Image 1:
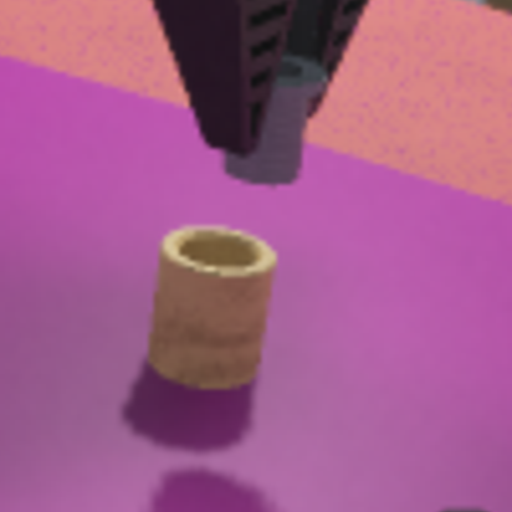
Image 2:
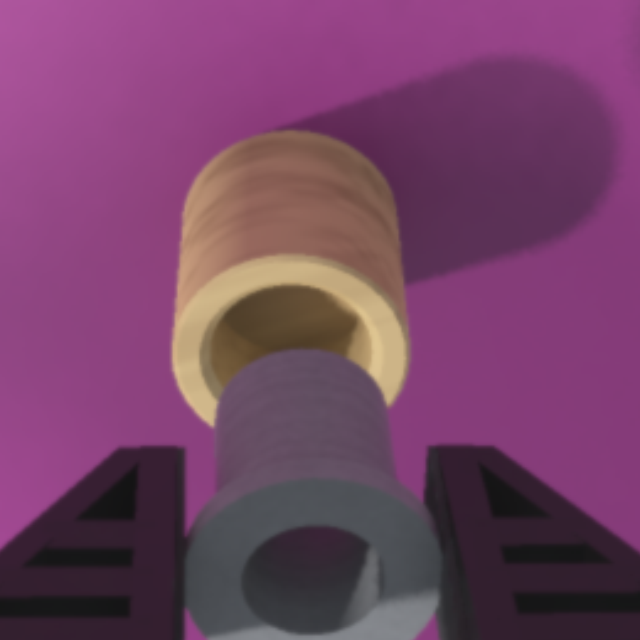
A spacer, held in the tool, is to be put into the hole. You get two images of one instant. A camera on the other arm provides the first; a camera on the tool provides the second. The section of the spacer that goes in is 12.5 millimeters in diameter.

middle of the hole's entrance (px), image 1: [218, 249]
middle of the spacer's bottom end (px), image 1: [260, 169]
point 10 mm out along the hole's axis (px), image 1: [226, 192]
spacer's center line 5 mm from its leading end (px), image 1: [264, 140]
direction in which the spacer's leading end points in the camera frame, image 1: [-0.05, 0.87, 0.48]
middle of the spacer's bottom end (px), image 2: [301, 420]
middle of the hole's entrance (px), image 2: [291, 358]
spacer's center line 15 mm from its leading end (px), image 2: [311, 560]
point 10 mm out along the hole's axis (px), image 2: [291, 434]
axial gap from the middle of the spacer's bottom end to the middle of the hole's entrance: 16 mm
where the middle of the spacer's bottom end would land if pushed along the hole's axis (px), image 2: [299, 299]
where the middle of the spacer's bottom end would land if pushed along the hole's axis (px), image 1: [247, 260]
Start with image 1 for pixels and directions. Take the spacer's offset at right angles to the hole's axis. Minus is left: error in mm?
5 mm
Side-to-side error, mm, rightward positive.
5 mm
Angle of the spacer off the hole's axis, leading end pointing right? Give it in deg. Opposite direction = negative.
+1
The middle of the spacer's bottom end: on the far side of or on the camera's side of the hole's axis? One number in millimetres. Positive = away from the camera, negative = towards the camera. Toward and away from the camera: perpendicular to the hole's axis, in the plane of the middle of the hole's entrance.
-3
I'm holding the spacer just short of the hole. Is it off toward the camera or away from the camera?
It's off toward the camera.
